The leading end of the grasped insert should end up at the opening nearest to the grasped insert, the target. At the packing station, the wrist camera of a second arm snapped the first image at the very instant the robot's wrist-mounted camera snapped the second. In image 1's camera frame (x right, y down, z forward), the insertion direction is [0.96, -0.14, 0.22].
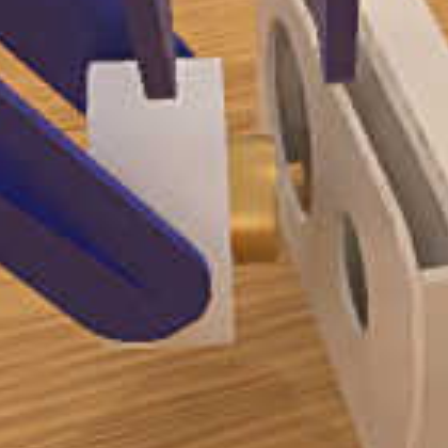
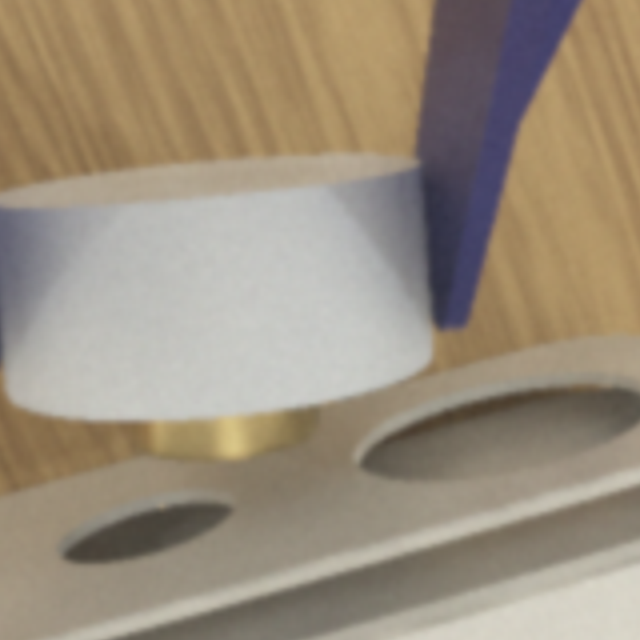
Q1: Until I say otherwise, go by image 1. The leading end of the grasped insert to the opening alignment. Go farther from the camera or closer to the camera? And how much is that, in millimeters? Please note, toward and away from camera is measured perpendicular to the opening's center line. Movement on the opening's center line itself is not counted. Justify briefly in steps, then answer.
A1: Image 1: leading end at (274, 199), opening at (350, 272)
Image 2: leading end at (225, 436), opening at (145, 525)
Let g be the gap along the axis, d the offset away from image 1's camera, and s the offset downward in image 1
s ≈ -13.6 mm
In image 1 it looks 10.5 mm out along the axis: 0.98 g + 0.21 d = 10.5
In image 2 it looks 11.2 mm across the axis (right is positive): 0.78 d - 0.62 s = 11.2
Solving: g = 10.0 mm, d = 3.5 mm
=> 3.5 mm closer
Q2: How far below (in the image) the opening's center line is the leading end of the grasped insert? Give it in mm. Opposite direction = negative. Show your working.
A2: Leading end at (274, 199), opening at (350, 272)
Gap along the axis ≈ 10.0 mm
Pushed straight in, it lands at (334, 190)
Its miss has a component of 82.8 px up in the image
Scale that way ≈ 6.07 px/mm
Offset = 82.8 / 6.07 = 13.6 mm
=> -13.6
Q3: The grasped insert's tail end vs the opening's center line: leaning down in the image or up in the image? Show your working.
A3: Leading end at (274, 199)
20 mm back along its center line: (152, 204)
If it were straight, that would be at (154, 216)
The difference has a component of 12.3 px up in the image
At about 6.15 px/mm, that's 12.3 / 6.15 = 2.0 mm
Its tail end leans asin(2.0 / 20) = 6° that way, so its leading end points down in the image
=> Up
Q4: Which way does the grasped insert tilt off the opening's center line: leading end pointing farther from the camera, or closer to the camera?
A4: Closer
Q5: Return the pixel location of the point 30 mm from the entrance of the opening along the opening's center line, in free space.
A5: (169, 299)
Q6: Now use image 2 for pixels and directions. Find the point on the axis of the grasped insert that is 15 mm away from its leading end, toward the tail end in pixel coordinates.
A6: (213, 303)
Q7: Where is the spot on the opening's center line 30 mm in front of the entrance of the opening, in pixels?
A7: (76, 281)
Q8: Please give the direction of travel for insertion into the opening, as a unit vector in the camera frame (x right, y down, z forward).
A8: [0.23, 0.92, 0.30]
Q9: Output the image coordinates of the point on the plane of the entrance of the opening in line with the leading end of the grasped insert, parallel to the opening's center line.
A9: (247, 519)
